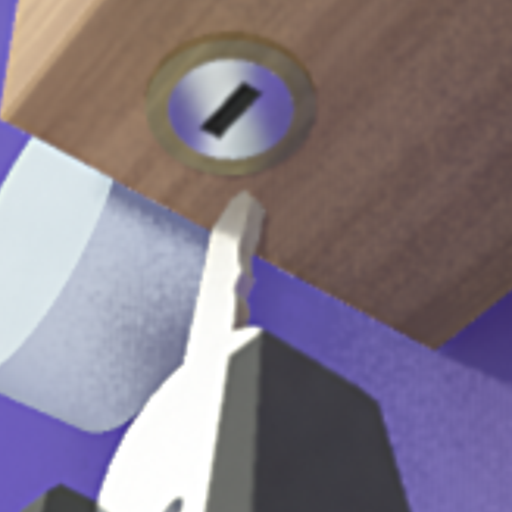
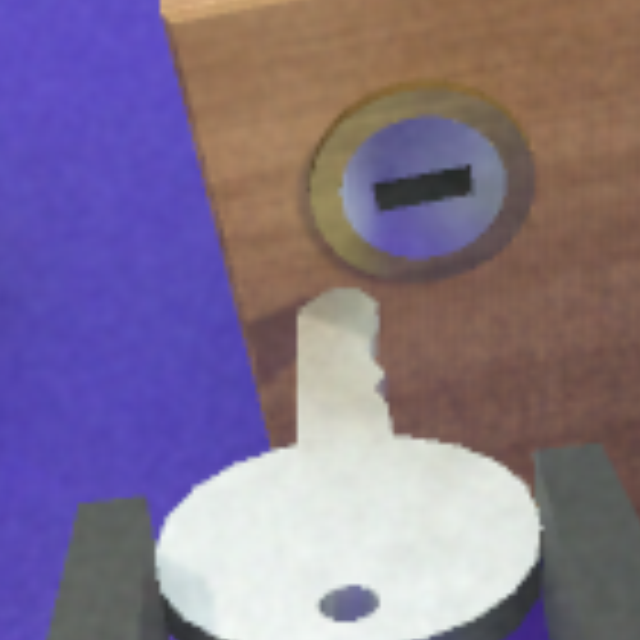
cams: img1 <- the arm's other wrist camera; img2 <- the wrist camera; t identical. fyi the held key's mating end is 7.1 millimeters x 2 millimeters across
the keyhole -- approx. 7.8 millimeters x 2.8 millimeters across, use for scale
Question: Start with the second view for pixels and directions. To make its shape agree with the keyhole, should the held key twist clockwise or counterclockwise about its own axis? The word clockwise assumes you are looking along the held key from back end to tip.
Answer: Counterclockwise

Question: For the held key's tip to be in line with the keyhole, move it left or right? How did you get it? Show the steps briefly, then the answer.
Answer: Tip at [343, 299], keyhole at [423, 188]
Gap along the axis ≈ 1.8 mm
Pushed straight in, it lands at [342, 287]
Its miss has a component of 95.9 px left
Scale that way ≈ 12.43 px/mm
Offset = 95.9 / 12.43 = 7.7 mm
=> Right

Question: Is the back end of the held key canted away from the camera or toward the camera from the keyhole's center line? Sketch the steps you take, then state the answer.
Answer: Tip at [343, 299]
30 mm back along its center line: [348, 497]
If it were straight, that would be at [374, 537]
The difference has a component of 41.4 px toward the camera
At about 10.96 px/mm, that's 41.4 / 10.96 = 3.8 mm
Its back end leans asin(3.8 / 30) = 7° that way, so its tip points away from the camera
=> Toward

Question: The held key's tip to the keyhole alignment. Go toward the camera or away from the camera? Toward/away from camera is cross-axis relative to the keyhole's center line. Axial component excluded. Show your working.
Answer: The second view: tip at [343, 299], keyhole at [423, 188]
The first view: tip at [244, 200], keyhole at [230, 110]
Let g be the gap along the axis, d the offset away from the second view's camera, and s the offset to the right in the second view
s ≈ -7.7 mm
In the second view it looks 7.6 mm out along the axis: 0.53 g + 0.85 d + 0.03 s = 7.6
In the first view it looks 1.5 mm across the axis (right is positive): 0.78 d + 0.62 s = 1.5
Solving: g = 1.9 mm, d = 8.0 mm
=> Toward

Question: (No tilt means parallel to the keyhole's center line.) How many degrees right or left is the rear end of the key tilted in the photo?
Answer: 3° left.

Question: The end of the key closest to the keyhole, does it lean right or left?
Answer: It leans right.
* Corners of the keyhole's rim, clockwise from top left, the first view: [242, 80], [263, 92], [219, 139], [198, 127]
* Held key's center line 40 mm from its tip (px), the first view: [191, 478]
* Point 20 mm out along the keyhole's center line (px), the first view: [230, 242]
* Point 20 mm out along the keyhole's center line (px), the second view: [450, 332]
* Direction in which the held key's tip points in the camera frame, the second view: [-0.02, -0.49, 0.87]
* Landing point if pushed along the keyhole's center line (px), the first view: [244, 189]

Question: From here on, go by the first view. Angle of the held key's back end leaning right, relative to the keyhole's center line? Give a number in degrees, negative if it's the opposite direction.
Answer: -7

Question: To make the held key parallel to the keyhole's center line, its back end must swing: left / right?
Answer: Right

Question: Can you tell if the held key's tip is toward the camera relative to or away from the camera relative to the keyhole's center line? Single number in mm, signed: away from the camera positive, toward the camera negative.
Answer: 11.1

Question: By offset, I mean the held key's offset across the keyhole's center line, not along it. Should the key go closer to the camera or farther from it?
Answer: Closer
